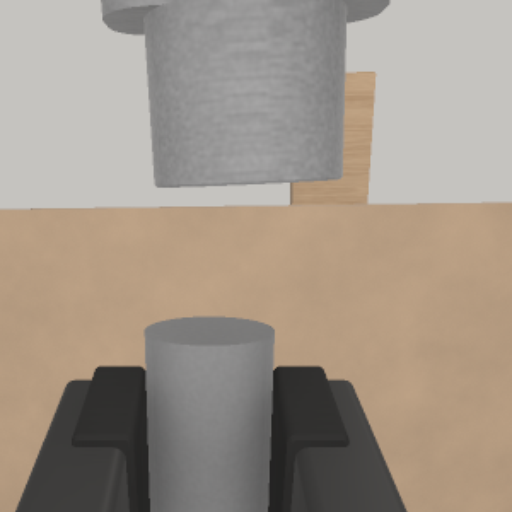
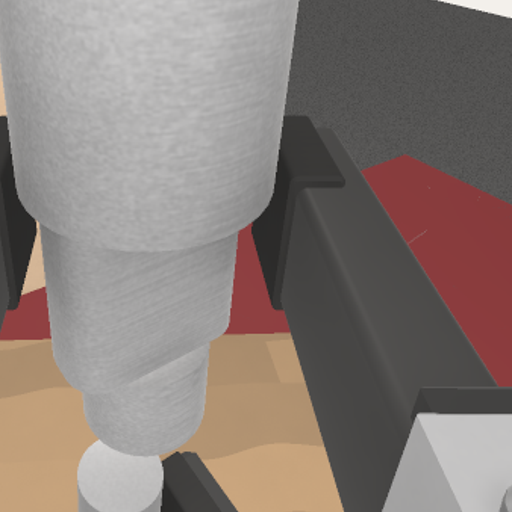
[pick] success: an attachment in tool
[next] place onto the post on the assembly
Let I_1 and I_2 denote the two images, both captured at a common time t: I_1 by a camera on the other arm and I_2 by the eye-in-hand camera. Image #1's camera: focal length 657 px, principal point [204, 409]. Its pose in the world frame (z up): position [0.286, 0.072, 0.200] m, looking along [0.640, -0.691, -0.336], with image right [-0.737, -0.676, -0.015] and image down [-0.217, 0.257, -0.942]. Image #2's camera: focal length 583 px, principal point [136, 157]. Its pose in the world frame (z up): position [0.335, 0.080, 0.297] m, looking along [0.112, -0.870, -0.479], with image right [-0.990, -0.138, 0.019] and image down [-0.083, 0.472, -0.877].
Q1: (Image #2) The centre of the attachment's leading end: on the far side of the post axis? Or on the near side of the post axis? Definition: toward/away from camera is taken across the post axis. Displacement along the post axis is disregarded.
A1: Far side

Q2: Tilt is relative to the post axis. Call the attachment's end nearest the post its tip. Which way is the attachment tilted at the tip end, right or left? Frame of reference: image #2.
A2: Right

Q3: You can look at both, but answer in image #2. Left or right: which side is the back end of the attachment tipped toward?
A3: Left

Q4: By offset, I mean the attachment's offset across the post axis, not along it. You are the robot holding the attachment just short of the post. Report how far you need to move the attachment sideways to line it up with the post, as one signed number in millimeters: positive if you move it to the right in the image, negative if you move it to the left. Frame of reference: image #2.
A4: -4.1 mm

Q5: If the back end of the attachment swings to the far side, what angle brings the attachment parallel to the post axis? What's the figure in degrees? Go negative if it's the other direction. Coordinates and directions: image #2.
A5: 1
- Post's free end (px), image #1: [209, 329]
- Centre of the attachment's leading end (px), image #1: [247, 183]
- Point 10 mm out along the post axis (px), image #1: [209, 257]
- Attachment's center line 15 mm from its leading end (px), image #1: [244, 53]
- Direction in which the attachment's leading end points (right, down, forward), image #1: [0.04, 0.94, 0.34]
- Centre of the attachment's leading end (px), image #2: [143, 400]
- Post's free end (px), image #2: [120, 472]
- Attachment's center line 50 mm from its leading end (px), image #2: [144, 190]
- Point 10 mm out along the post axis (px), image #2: [121, 442]
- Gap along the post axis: 19.4 mm
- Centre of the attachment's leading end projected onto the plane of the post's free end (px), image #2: [140, 462]
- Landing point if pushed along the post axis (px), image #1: [244, 330]

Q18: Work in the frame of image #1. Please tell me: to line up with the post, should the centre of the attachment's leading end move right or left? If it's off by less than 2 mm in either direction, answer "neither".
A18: Left

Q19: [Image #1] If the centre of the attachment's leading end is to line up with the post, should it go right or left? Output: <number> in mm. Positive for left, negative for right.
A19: 4.9
